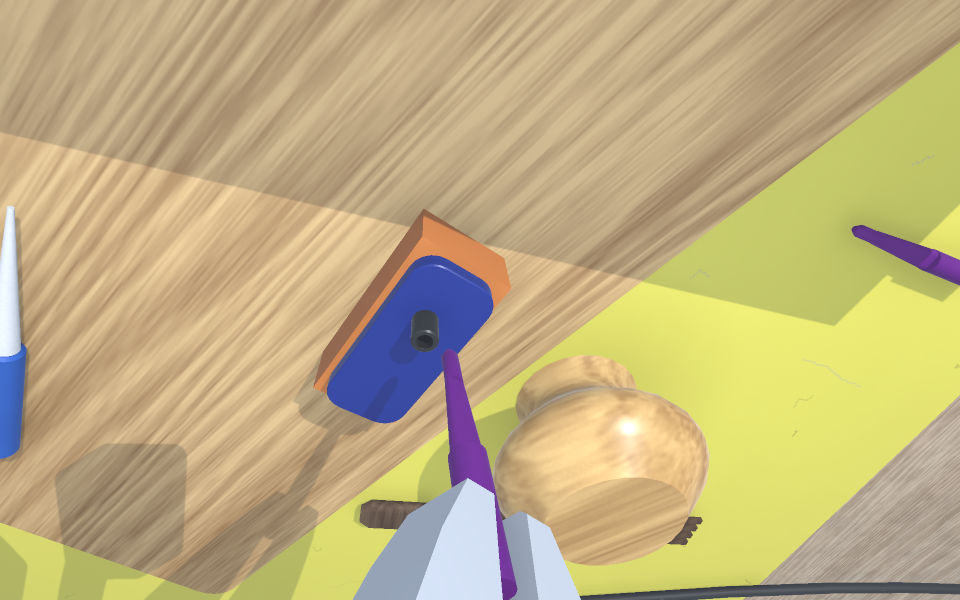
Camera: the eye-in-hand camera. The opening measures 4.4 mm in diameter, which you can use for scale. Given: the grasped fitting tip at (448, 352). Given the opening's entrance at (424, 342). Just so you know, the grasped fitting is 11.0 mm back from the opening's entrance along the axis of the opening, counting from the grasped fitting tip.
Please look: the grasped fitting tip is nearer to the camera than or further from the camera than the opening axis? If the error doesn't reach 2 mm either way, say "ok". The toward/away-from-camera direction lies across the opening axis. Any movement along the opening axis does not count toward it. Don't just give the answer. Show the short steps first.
Tip at (448, 352), opening at (424, 342)
Gap along the axis ≈ 11.0 mm
Pushed straight in, it lands at (447, 323)
Its miss has a component of 18.5 px nearer to the camera
Scale that way ≈ 3.24 px/mm
Offset = 18.5 / 3.24 = 5.7 mm
Answer: Nearer

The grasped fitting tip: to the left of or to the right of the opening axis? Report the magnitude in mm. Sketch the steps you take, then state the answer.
Tip at (448, 352), opening at (424, 342)
Gap along the axis ≈ 11.0 mm
Pushed straight in, it lands at (447, 323)
Its miss has a component of 23.1 px to the right
Scale that way ≈ 4.07 px/mm
Offset = 23.1 / 4.07 = 5.7 mm
Answer: Right, 5.7 mm

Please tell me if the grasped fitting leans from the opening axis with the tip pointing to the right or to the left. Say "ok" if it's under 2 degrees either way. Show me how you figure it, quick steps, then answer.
Tip at (448, 352)
30 mm back along its center line: (466, 452)
If it were straight, that would be at (452, 459)
The difference has a component of 14.0 px to the right
At about 5.62 px/mm, that's 14.0 / 5.62 = 2.5 mm
Its rear end leans asin(2.5 / 30) = 5° that way, so its tip points to the left
Answer: Left

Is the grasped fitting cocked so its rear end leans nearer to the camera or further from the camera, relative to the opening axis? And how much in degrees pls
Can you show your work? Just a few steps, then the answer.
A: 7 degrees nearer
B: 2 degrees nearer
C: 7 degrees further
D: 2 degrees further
If it were straight, the grasped fitting would be seen about 39° from end-on
It's seen about 37° from end-on
Its rear end leans 39 - 37 = 2° nearer to the camera, so its tip points further from the camera
Answer: B
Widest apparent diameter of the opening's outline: 17 px
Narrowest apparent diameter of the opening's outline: 14 px
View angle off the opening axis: 38 degrees
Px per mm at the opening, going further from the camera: 3.2
